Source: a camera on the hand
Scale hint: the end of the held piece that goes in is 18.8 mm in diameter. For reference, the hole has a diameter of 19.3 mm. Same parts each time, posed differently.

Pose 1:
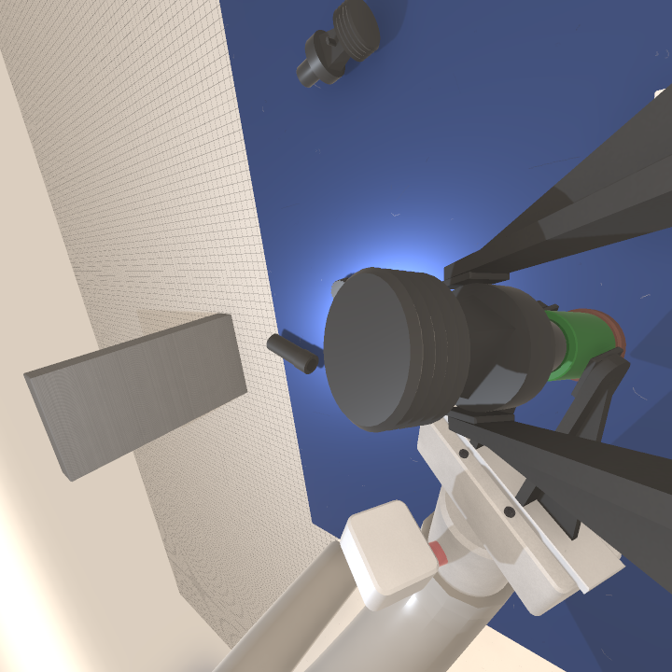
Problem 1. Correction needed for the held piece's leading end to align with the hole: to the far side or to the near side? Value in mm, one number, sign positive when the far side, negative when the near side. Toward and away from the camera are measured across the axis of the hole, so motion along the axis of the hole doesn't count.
0.0
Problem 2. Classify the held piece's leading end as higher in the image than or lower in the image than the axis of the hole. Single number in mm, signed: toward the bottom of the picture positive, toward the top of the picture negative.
+0.1
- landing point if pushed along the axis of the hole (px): (539, 346)
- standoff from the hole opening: 0.2 mm

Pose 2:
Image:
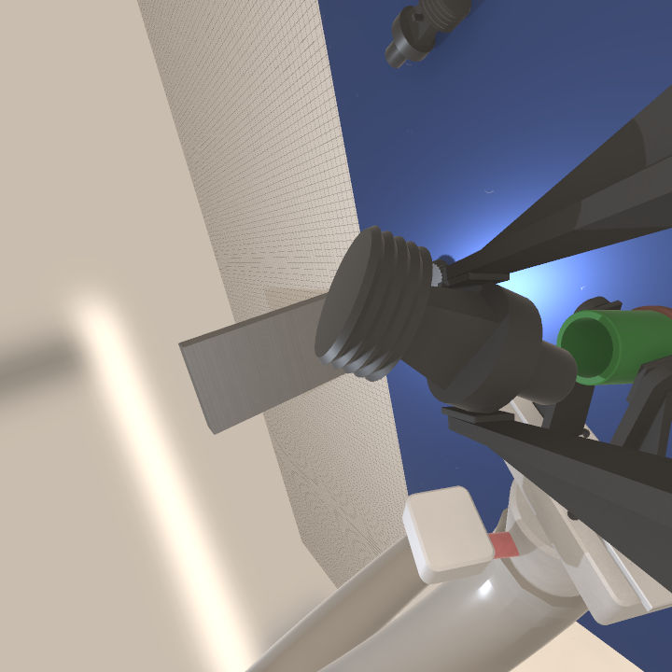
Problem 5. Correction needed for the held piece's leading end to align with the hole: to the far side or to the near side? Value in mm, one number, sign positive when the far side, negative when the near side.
-1.6
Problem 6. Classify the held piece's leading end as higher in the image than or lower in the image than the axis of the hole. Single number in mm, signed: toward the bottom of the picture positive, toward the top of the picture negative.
+8.9
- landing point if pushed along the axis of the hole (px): (583, 375)
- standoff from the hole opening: 11.9 mm

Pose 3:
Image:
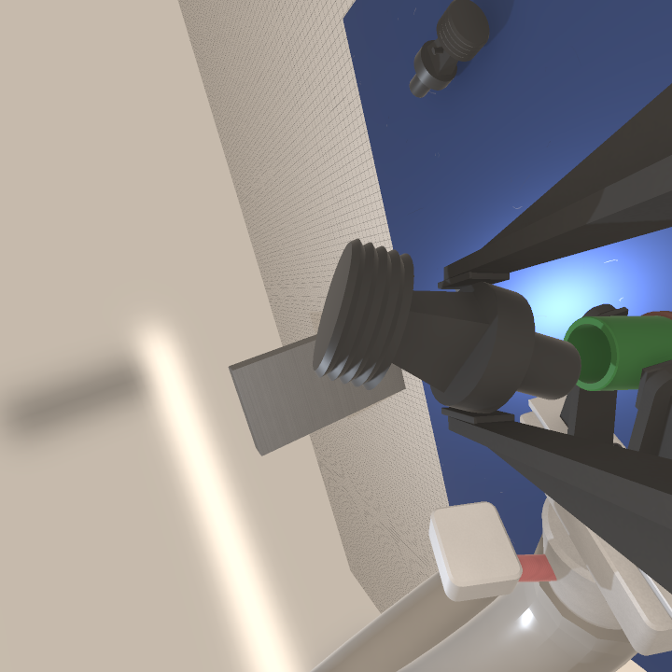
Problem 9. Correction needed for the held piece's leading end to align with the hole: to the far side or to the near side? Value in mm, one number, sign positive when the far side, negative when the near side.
+4.1
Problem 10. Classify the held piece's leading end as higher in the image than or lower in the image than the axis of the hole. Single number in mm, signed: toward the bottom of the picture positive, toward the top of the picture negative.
+5.1
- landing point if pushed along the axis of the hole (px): (597, 369)
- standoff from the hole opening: 13.5 mm

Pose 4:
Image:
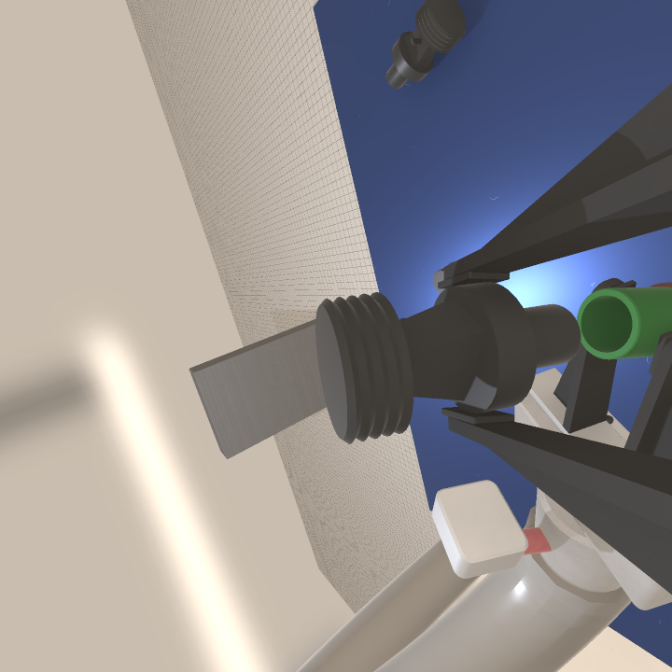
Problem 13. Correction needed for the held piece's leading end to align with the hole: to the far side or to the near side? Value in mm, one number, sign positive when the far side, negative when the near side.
+5.1
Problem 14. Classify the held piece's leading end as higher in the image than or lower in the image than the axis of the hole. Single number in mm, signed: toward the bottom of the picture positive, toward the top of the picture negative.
+2.4
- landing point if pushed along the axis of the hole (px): (619, 330)
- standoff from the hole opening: 23.4 mm

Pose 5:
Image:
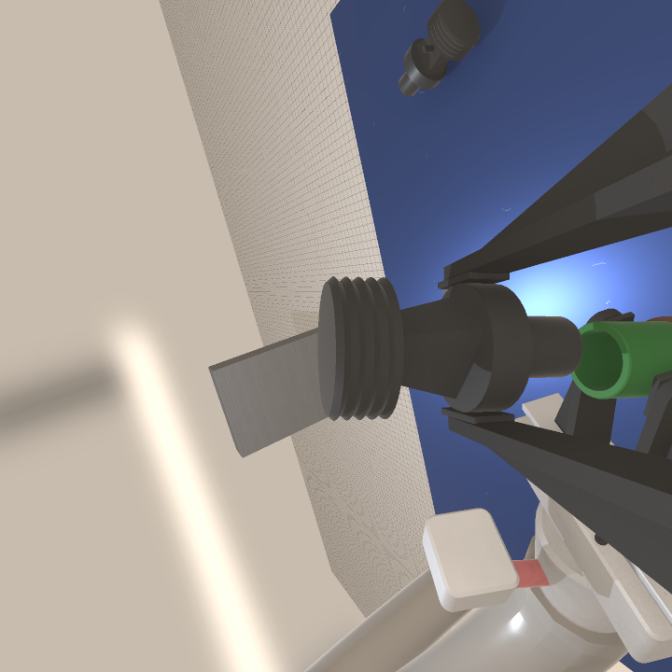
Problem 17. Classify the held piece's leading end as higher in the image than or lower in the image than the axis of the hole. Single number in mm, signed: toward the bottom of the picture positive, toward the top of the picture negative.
-4.4
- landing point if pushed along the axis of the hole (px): (594, 346)
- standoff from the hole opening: 12.1 mm

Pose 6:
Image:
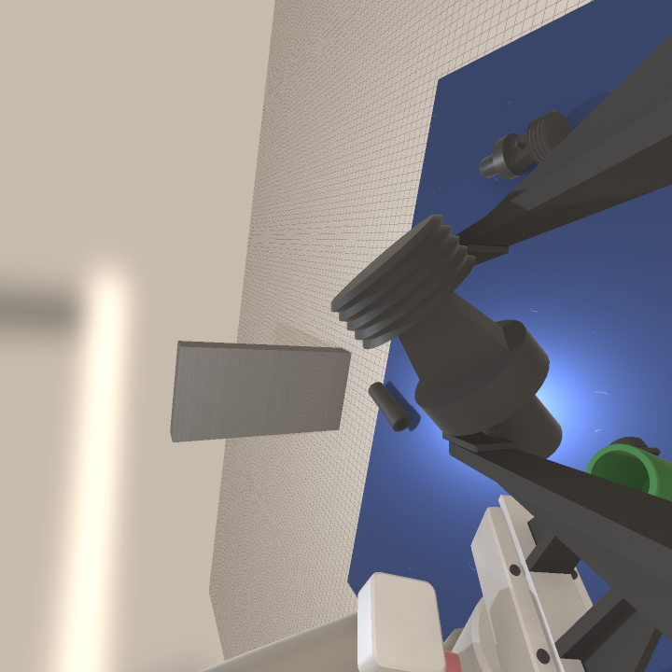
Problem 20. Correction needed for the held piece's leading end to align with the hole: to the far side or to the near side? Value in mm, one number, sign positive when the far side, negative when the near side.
-1.5
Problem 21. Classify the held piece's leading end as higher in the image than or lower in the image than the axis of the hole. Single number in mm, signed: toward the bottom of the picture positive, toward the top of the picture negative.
-1.2
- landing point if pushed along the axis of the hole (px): (614, 474)
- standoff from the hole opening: 32.8 mm

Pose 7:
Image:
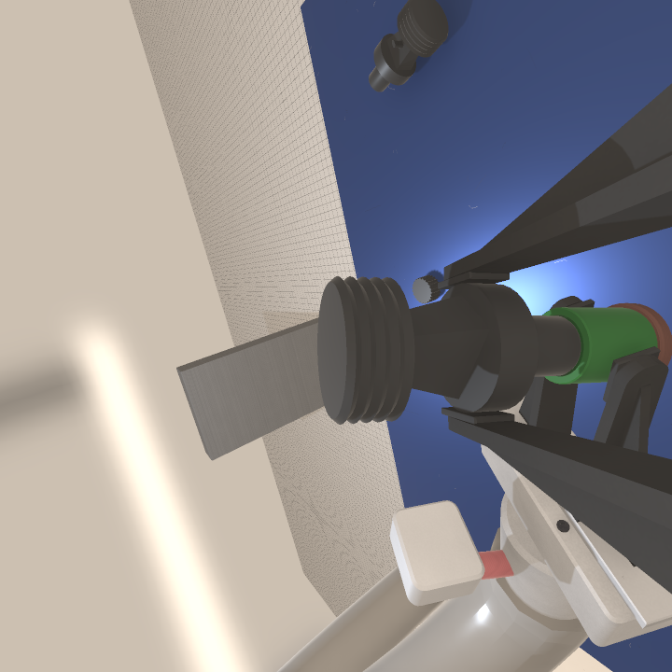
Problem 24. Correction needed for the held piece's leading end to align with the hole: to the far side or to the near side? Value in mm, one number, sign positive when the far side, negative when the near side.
0.0
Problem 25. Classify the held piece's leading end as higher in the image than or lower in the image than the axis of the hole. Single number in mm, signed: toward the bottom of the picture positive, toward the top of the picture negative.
0.0
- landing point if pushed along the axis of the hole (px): (557, 345)
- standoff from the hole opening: 0.2 mm

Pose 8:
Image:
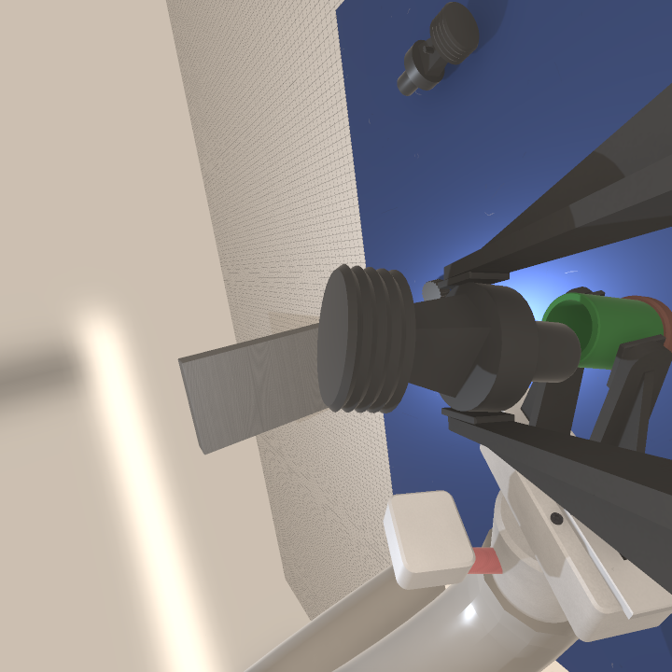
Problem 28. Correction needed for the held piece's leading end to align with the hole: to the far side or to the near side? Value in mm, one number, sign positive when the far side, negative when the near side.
+3.3
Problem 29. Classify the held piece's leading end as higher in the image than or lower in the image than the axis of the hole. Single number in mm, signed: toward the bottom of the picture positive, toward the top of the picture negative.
+7.7
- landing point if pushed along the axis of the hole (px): (571, 353)
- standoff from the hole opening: 5.7 mm
